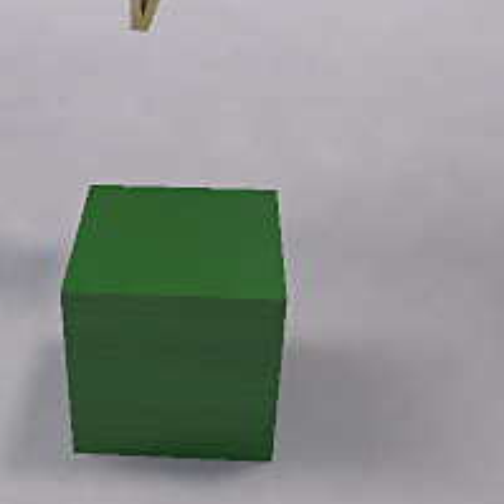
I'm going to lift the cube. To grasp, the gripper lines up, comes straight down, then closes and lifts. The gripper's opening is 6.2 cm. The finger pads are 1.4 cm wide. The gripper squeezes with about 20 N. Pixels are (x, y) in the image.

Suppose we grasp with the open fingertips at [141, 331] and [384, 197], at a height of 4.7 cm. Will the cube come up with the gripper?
No
